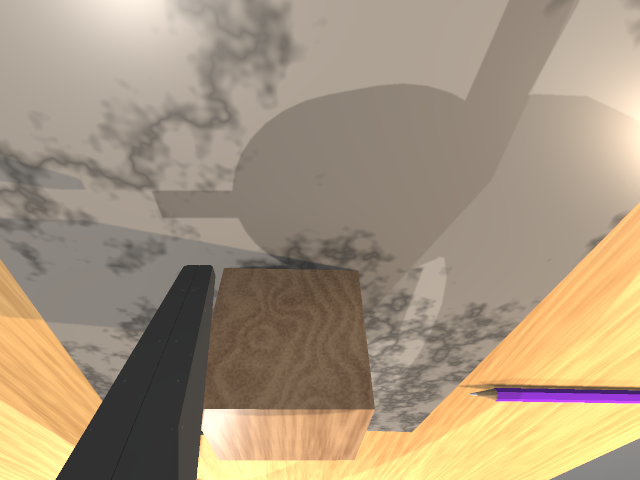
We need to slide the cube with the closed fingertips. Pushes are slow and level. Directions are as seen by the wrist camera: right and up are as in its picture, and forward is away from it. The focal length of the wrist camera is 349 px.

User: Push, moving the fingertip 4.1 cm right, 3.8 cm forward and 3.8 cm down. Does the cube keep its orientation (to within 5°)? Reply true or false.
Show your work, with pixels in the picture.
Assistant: The push goes from (200, 268) to (324, 347).
In the picture, it goes mostly right.
The center of mass is at (289, 364). Projected to the push's height, it's at (289, 357).
The push's line passes above the center of mass.
Pushing right, above the center of mass, turns it clockwise.
Answer: false

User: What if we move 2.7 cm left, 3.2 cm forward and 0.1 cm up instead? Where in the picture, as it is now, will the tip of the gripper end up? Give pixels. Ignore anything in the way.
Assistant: (161, 259)

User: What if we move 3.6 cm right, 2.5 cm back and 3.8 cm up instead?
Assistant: (307, 129)

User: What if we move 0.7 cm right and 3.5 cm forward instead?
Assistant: (245, 261)

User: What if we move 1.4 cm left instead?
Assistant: (158, 268)
